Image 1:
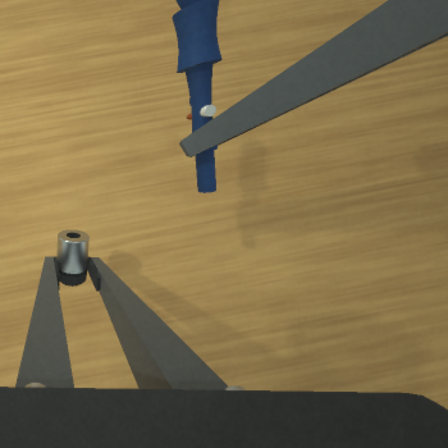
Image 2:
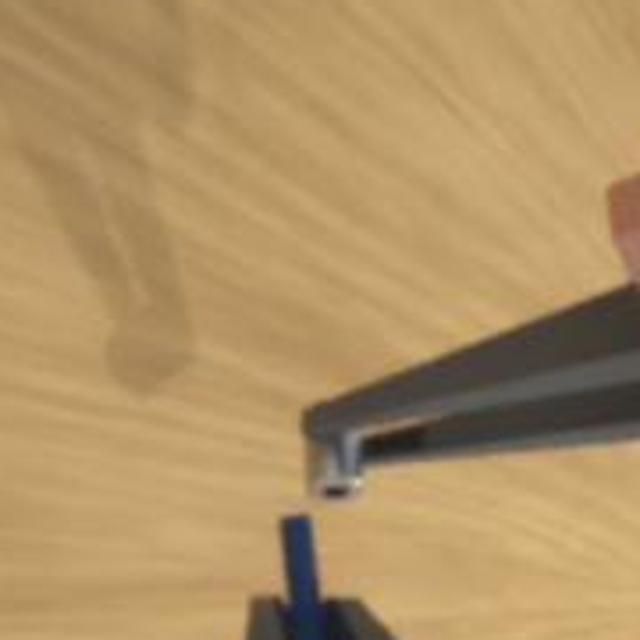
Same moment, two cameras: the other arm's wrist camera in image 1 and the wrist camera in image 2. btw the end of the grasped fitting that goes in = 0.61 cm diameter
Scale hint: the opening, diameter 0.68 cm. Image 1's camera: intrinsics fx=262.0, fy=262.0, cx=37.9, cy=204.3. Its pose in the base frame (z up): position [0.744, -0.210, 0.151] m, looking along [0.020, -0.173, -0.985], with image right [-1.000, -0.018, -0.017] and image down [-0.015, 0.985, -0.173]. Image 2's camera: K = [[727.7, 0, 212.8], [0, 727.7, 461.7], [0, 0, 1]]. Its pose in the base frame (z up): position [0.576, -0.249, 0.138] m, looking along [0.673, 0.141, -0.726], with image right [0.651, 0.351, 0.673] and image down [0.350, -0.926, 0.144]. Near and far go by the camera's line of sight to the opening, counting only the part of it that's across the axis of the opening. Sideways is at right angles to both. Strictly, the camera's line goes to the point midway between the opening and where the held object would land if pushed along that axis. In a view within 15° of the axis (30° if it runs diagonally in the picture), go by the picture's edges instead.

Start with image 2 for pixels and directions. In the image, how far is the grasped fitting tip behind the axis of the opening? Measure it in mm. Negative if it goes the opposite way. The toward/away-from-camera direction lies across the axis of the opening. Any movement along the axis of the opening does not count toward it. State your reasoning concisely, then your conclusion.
Image 2: tip at x=294, y=517, opening at x=335, y=492
Image 1: tip at x=207, y=190, opening at x=73, y=235
Let g be the gap along the axis, d the offset away from image 2's camera, and s the offset to the right in image 2
s ≈ -9.2 mm
In image 2 it looks 4.1 mm out along the axis: 0.91 g + 0.42 d + 0.01 s = 4.1
In image 1 it looks 50.2 mm across the axis (right is positive): -0.91 d - 0.42 s = 50.2
Solving: g = 28.1 mm, d = -50.9 mm
Final answer: -50.9
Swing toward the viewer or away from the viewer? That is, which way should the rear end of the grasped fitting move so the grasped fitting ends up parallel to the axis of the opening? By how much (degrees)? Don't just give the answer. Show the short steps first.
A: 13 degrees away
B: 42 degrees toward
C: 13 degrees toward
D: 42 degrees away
Tip at x=294, y=517
10 mm back along its center line: x=301, y=571
If it were straight, that would be at x=297, y=569
The difference has a component of 4.0 px away from the viewer
At about 1.81 px/mm, that's 4.0 / 1.81 = 2.2 mm
Its rear end leans asin(2.2 / 10) = 13° that way, so its tip points toward the viewer
Final answer: C
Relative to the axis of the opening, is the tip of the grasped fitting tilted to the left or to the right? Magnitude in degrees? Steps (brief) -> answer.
Tip at x=294, y=517
10 mm back along its center line: x=301, y=571
If it were straight, that would be at x=297, y=569
The difference has a component of 3.5 px to the right
At about 5.57 px/mm, that's 3.5 / 5.57 = 0.6 mm
Its rear end leans asin(0.6 / 10) = 3° that way, so its tip points to the left
Final answer: 3 degrees left
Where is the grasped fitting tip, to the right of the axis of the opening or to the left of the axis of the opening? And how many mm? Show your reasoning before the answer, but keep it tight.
Tip at x=294, y=517, opening at x=335, y=492
Gap along the axis ≈ 28.0 mm
Pushed straight in, it lands at x=287, y=390
Its miss has a component of 40.0 px to the left
Scale that way ≈ 4.34 px/mm
Offset = 40.0 / 4.34 = 9.2 mm
Final answer: 9.2 mm left
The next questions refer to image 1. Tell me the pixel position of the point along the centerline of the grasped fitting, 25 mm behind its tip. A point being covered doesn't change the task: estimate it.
x=202, y=124
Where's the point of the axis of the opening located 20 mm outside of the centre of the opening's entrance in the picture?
x=75, y=196
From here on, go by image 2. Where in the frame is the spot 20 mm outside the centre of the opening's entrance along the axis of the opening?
x=341, y=564
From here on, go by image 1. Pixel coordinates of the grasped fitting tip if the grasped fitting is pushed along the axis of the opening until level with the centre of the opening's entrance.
x=193, y=255
